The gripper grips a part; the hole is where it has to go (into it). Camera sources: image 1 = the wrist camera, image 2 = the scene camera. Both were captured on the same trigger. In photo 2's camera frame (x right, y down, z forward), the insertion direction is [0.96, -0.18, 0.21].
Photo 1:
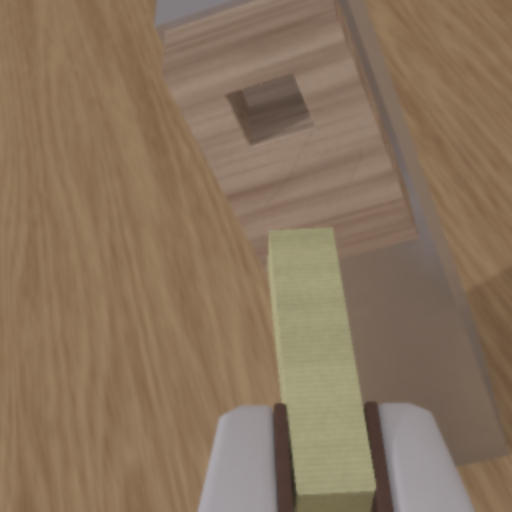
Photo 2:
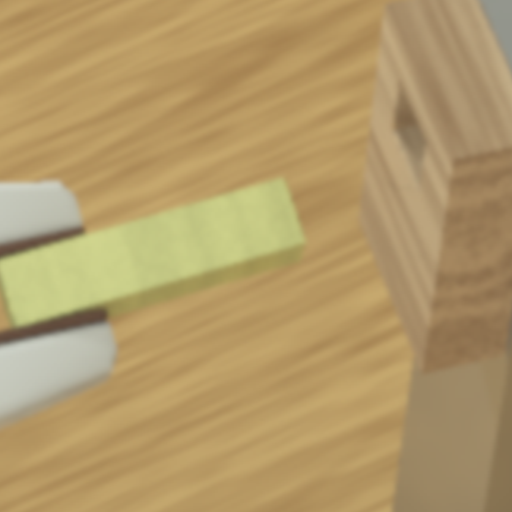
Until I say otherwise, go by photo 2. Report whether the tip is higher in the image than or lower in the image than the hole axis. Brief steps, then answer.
Tip at [293, 219], hole at [408, 135]
Gap along the axis ≈ 11.9 mm
Pushed straight in, it lands at [395, 197]
Its miss has a component of 57.6 px down in the image
Scale that way ≈ 9.18 px/mm
Offset = 57.6 / 9.18 = 6.3 mm
Final answer: Lower
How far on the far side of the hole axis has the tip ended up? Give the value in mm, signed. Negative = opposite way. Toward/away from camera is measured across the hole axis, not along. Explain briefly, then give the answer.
Photo 2: tip at [293, 219], hole at [408, 135]
Photo 1: tip at [299, 248], hole at [271, 112]
Let g be the gap along the axis, d the offset away from photo 2's camera, and s the offset downward in photo 2
s ≈ 6.3 mm
In photo 2 it looks 14.3 mm out along the axis: 0.96 g + 0.27 d = 14.3
In photo 1 it looks 17.0 mm out along the axis: 0.6 g + 0.75 d + 0.26 s = 17.0
Solving: g = 11.8 mm, d = 11.1 mm
Final answer: +11.1
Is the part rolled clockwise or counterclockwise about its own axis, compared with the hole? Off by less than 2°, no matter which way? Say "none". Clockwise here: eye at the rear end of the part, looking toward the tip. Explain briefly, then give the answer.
Across its tip, its midline runs from [282, 187] to [304, 251]
Matched to the hole, that would run from [282, 192] to [304, 246]
So it's rolled about 20° clockwise
Final answer: Clockwise
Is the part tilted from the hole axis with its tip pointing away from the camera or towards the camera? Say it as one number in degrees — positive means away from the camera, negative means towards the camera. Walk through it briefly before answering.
Tip at [293, 219]
30 mm back along its center line: [32, 295]
If it were straight, that would be at [31, 275]
The difference has a component of 4.2 px away from the camera
At about 1.63 px/mm, that's 4.2 / 1.63 = 2.6 mm
Its rear end leans asin(2.6 / 30) = 5° that way, so its tip points towards the camera
Final answer: -5
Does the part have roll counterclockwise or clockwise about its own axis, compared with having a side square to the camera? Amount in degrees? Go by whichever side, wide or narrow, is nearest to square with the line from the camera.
Counterclockwise, 15°
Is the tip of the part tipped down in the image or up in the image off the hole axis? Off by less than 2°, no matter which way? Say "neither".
Up
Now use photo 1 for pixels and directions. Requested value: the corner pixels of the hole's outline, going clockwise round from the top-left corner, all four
[225, 96], [293, 74], [315, 127], [250, 147]
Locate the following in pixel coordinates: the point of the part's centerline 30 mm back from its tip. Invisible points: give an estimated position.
[330, 479]
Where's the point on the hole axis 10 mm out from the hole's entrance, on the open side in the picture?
[274, 163]
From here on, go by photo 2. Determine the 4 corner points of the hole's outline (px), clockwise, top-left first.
[398, 79], [425, 141], [418, 191], [392, 130]
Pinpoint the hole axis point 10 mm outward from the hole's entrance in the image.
[321, 154]
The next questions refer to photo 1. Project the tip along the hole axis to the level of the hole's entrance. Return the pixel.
[293, 184]
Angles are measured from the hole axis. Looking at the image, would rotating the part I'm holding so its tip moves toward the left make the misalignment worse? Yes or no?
Yes
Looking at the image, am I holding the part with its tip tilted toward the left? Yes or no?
Yes
